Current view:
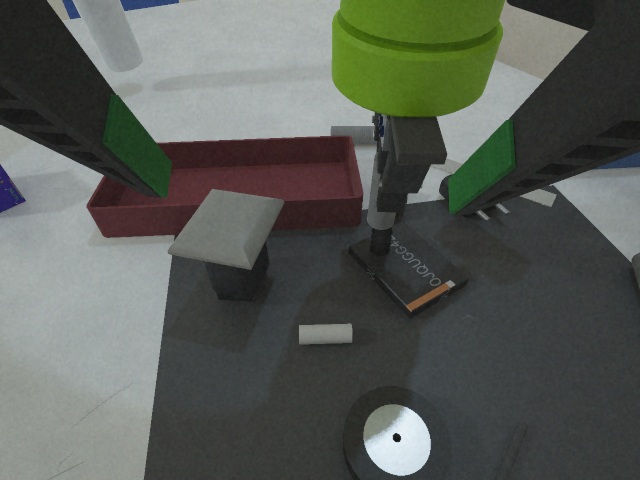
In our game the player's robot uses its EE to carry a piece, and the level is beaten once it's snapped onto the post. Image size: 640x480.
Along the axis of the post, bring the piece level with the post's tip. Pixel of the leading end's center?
(379, 225)
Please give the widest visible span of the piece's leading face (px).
27 px
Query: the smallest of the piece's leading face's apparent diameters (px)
19 px
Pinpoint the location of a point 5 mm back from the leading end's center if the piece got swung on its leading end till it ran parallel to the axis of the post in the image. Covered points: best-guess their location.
(381, 214)
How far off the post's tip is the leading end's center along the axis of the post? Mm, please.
4.4 mm
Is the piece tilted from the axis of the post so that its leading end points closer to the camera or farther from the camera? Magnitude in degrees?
Farther, 5°
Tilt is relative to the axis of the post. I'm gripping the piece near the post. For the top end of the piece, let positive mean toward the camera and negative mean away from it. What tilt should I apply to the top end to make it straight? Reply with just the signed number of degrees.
-5
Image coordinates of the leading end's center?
(380, 220)
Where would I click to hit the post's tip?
(382, 225)
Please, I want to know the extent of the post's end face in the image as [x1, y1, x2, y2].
[374, 219, 391, 231]
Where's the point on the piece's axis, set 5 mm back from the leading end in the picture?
(381, 215)
